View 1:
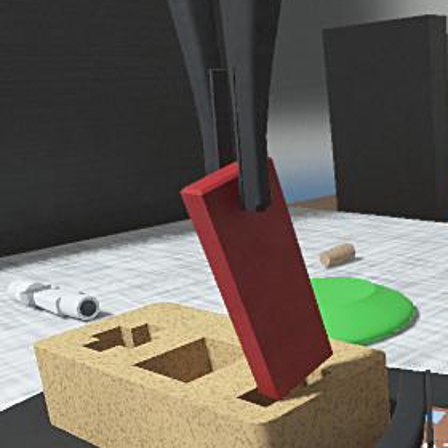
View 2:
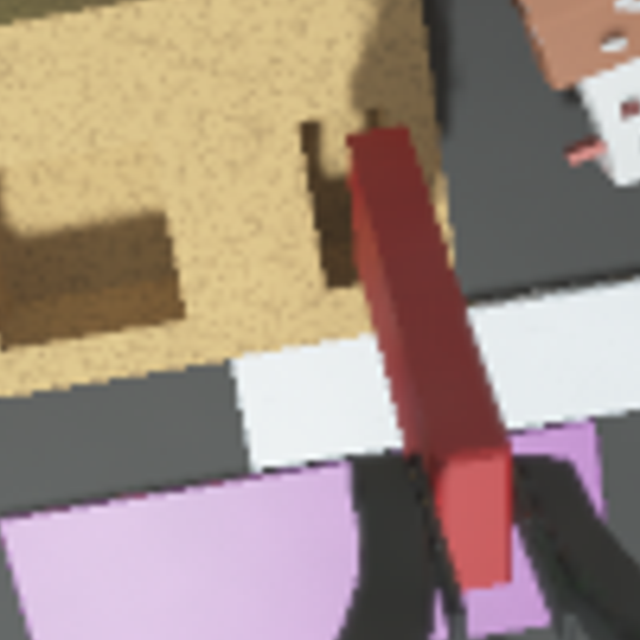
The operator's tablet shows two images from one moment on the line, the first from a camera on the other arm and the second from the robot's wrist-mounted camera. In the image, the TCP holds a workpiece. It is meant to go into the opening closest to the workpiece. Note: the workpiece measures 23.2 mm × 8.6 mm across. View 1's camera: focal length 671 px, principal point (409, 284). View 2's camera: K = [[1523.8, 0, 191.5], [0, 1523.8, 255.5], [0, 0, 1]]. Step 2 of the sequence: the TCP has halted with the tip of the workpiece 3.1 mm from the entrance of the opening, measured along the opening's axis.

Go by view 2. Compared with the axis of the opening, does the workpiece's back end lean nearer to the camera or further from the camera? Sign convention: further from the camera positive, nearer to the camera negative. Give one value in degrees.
15.6

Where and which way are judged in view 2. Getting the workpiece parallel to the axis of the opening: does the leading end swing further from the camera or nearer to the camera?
further

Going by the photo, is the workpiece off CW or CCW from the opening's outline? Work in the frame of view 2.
It's off 2.5° CW.

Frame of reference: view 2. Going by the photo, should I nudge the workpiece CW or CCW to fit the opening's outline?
Nudge it 2.5° CCW.

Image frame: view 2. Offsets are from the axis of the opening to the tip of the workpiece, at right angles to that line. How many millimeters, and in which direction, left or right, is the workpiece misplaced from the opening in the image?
4.0 mm, right

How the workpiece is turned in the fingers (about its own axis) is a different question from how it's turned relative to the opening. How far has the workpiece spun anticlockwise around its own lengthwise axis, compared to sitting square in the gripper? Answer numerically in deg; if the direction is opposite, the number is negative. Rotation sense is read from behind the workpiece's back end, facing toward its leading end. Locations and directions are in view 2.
7.4

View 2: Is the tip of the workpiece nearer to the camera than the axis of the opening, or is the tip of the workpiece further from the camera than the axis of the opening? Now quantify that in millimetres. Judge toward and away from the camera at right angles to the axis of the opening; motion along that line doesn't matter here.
nearer, 1.5 mm

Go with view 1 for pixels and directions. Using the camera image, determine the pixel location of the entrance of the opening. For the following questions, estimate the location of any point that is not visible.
(285, 384)

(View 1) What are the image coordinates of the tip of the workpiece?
(298, 375)

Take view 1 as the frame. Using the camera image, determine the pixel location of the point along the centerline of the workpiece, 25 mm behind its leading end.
(273, 304)

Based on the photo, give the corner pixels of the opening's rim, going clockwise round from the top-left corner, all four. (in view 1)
(235, 397), (302, 364), (332, 372), (265, 407)

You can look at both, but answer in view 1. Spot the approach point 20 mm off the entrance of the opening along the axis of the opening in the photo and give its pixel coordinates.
(278, 321)

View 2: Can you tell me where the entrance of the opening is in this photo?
(354, 201)

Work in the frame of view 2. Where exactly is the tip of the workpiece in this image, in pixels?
(379, 191)

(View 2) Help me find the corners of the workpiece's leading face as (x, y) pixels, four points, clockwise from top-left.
(351, 134), (399, 127), (405, 245), (360, 252)

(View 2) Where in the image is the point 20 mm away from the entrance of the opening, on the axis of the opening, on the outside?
(369, 253)

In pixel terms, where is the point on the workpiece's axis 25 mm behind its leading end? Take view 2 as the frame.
(410, 301)

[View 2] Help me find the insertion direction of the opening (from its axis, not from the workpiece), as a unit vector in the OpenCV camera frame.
[-0.01, -0.39, 0.92]

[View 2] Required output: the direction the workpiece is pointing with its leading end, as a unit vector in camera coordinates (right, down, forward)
[-0.07, -0.62, 0.78]

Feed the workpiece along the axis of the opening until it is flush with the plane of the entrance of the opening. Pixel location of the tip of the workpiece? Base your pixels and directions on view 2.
(376, 184)

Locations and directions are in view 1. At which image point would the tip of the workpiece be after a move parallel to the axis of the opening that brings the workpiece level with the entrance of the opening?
(299, 384)

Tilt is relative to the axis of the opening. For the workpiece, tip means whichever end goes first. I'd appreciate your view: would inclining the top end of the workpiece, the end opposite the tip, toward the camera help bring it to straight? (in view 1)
No

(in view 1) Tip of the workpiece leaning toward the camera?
No
